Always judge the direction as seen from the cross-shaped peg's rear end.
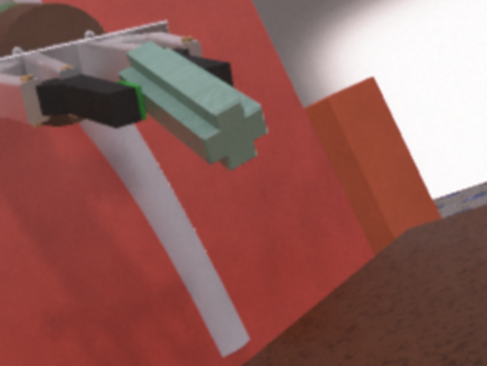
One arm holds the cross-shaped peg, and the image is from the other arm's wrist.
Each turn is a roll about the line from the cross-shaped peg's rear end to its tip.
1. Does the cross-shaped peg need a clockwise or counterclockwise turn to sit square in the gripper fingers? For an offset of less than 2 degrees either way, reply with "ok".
Counterclockwise

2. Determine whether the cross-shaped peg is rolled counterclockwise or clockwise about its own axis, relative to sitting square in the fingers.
Clockwise
